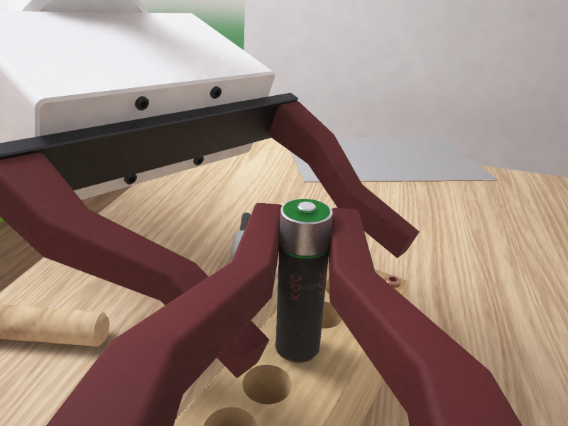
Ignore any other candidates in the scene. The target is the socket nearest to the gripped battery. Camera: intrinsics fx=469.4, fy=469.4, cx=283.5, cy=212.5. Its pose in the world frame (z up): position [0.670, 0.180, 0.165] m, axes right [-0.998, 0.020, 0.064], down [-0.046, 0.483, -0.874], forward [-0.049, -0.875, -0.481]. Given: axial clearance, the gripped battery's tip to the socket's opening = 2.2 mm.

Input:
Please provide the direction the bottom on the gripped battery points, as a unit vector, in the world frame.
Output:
[-0.03, 0.00, -1.00]
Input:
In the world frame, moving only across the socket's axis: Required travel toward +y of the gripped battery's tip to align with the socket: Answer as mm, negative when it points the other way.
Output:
-2
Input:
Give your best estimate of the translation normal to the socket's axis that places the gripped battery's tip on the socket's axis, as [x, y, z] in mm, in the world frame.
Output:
[-0.1, -2.1, 0.0]
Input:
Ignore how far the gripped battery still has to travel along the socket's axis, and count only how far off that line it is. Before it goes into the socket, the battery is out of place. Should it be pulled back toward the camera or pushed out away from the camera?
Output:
Pushed out
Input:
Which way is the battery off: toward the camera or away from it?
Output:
Toward the camera, 2 mm.
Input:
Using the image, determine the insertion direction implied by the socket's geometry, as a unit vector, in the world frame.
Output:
[0.00, 0.00, -1.00]
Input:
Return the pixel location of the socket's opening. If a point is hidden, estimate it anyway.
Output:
(297, 345)
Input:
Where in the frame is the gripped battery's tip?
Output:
(297, 345)
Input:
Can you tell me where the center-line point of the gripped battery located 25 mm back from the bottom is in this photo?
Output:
(301, 283)
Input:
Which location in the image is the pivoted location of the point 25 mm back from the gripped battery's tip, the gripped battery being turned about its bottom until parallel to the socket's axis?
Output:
(304, 283)
